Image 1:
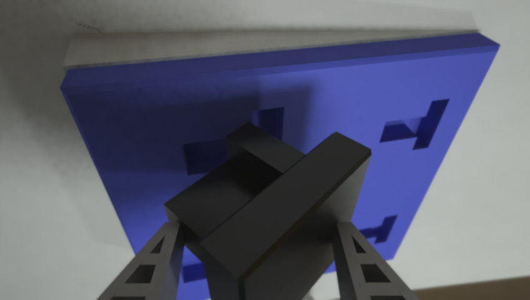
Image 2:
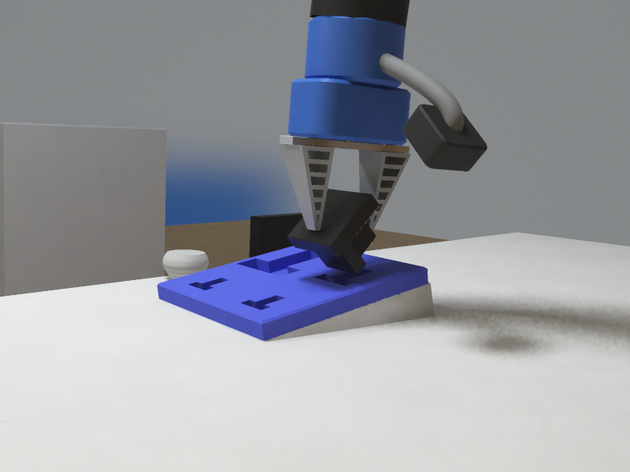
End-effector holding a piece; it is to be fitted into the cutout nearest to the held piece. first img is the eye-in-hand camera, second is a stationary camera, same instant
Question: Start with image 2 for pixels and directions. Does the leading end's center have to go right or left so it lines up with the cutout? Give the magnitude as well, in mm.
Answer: left, 8 mm
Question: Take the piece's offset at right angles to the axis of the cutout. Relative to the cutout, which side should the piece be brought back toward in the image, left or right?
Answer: Left
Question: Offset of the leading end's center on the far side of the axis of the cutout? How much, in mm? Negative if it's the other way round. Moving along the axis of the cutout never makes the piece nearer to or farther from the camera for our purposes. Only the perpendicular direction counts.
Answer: 7
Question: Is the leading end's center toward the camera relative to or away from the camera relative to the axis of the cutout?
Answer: away
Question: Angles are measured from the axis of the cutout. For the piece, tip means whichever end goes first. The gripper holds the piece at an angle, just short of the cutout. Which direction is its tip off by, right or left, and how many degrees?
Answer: Right, 26 degrees
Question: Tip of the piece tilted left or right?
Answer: Right
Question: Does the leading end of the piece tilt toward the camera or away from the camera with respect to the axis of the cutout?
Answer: away
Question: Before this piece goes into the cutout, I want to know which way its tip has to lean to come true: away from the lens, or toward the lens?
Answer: Toward the lens
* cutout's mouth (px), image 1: (234, 153)
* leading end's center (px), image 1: (211, 186)
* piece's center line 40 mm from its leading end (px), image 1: (298, 254)
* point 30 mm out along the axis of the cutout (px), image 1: (248, 212)
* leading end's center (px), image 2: (356, 253)
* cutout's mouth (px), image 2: (348, 275)
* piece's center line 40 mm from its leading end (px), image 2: (330, 218)
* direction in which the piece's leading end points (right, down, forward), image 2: [0.53, 0.67, 0.52]
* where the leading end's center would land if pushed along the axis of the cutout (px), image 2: (358, 271)
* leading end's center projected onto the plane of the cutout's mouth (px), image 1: (206, 158)
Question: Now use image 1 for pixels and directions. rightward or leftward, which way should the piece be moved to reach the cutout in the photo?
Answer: rightward
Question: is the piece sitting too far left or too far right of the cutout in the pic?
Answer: too far left
